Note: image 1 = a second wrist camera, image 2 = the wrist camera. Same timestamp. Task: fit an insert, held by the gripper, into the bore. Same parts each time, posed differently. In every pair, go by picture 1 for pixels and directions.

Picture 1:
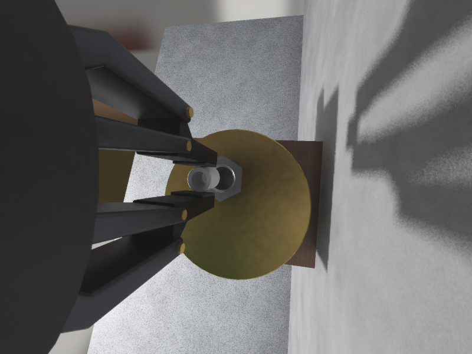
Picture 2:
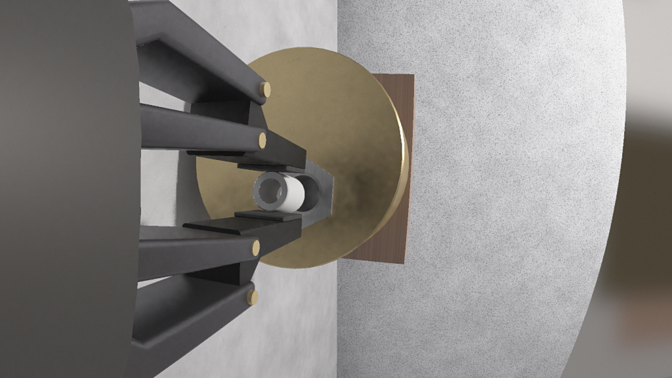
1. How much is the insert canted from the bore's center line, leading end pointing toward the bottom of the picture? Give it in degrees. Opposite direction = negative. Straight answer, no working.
-5
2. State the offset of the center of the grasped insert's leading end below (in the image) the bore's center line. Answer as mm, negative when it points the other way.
-1
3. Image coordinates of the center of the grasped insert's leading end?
(208, 177)
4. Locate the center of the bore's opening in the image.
(221, 178)
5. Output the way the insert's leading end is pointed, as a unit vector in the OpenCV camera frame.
[0.21, -0.08, 0.98]
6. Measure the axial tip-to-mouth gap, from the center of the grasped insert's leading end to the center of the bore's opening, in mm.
25 mm

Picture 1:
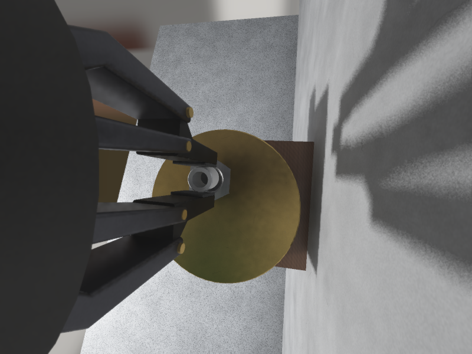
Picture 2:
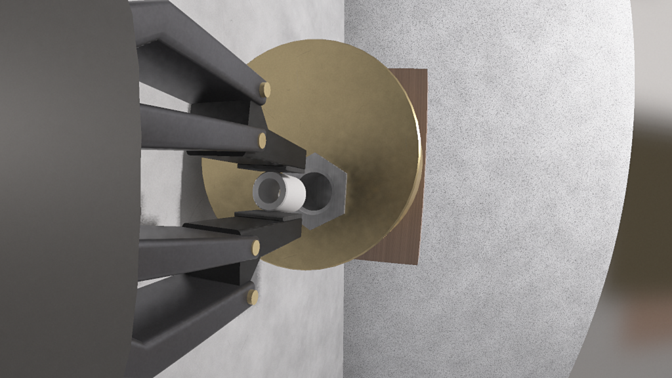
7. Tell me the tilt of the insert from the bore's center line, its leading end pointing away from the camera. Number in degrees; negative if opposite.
3
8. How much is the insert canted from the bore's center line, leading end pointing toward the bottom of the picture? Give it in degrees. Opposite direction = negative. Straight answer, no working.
-5
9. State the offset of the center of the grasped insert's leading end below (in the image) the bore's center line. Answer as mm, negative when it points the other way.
-2
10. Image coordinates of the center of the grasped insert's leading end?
(207, 177)
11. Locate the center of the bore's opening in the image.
(209, 179)
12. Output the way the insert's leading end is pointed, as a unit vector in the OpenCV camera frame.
[0.14, -0.07, 0.99]
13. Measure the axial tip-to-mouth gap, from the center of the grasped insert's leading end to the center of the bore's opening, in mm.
19 mm

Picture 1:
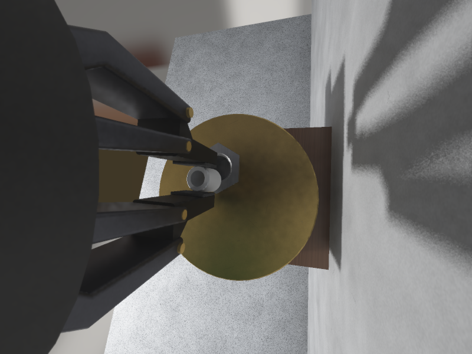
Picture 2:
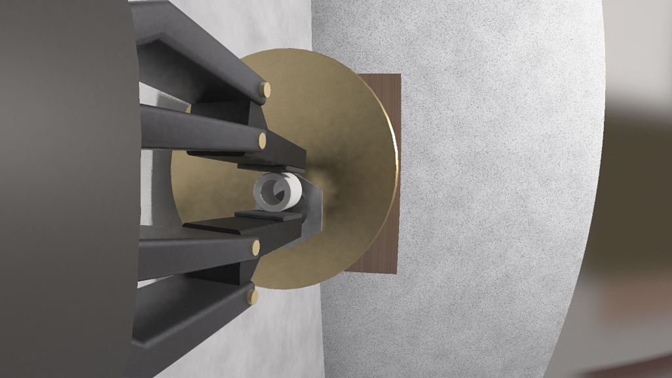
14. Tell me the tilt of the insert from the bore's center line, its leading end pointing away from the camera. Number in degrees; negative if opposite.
-4
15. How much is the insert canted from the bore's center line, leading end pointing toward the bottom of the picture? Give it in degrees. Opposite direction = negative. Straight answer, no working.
2
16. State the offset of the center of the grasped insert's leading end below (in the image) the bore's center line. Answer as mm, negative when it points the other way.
10
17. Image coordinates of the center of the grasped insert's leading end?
(210, 180)
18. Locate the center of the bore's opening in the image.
(217, 168)
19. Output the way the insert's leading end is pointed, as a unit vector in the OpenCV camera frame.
[0.34, 0.08, 0.94]
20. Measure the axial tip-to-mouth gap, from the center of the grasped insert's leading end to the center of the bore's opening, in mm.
9 mm

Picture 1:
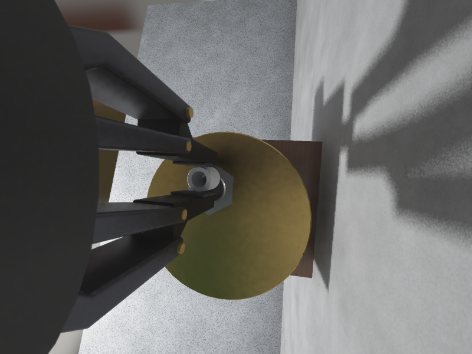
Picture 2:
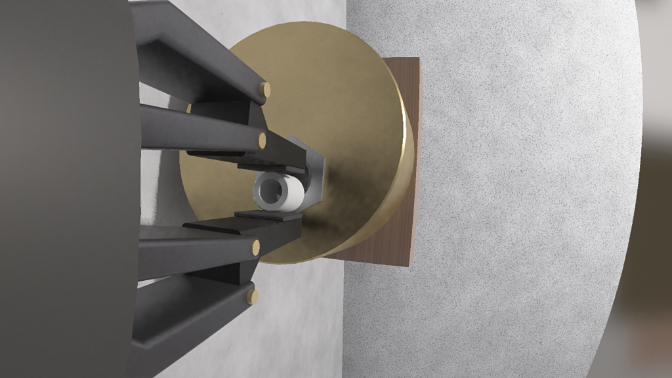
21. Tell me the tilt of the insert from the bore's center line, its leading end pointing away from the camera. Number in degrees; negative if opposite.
-3
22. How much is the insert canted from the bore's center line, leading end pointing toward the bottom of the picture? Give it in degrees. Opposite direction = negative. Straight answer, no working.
1
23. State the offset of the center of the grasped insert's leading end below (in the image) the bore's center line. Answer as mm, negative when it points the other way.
-8
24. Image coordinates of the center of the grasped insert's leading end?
(209, 178)
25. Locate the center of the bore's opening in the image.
(209, 188)
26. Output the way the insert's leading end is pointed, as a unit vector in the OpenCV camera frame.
[0.23, -0.04, 0.97]
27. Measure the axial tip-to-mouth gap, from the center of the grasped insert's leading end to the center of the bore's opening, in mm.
1 mm

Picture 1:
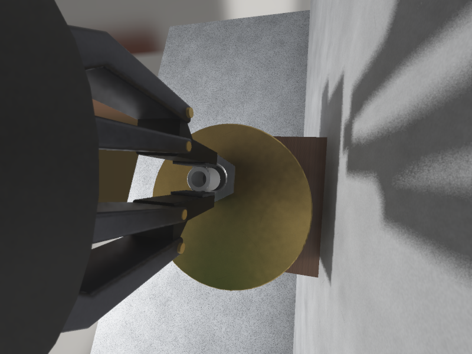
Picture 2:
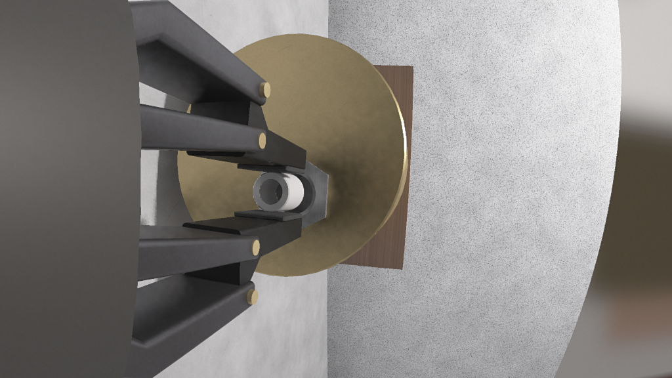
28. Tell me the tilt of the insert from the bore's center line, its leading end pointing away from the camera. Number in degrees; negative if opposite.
0
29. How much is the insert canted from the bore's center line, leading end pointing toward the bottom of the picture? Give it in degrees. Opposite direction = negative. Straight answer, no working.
0
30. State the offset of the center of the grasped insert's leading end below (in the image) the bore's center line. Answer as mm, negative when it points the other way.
1
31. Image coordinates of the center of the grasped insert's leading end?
(209, 179)
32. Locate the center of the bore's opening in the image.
(212, 178)
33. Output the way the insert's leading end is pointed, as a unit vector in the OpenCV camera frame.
[0.25, 0.01, 0.97]
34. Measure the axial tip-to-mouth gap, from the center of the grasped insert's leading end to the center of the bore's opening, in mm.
7 mm

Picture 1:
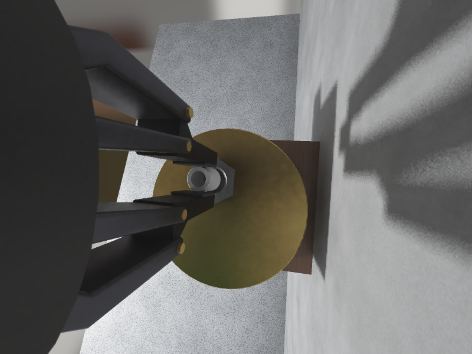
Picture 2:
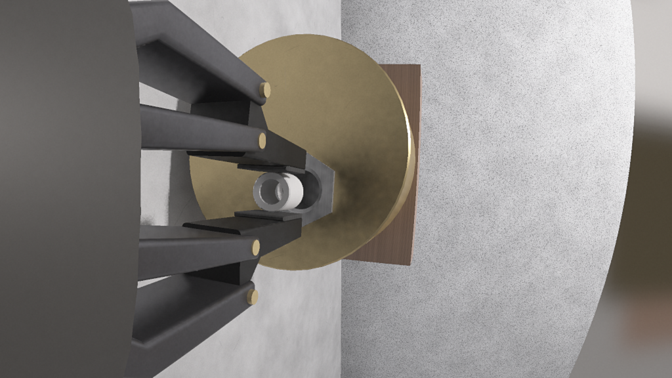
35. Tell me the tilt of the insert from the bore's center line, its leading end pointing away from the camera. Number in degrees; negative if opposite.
-5
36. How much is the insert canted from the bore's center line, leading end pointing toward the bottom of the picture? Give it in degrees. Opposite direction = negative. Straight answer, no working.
1
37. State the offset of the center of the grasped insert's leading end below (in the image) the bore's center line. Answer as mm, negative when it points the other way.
-1
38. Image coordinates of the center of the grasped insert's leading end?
(209, 179)
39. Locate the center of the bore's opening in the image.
(212, 180)
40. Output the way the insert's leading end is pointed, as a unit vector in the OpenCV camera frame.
[0.27, 0.02, 0.96]
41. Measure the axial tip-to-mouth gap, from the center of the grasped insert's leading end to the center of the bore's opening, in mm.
12 mm
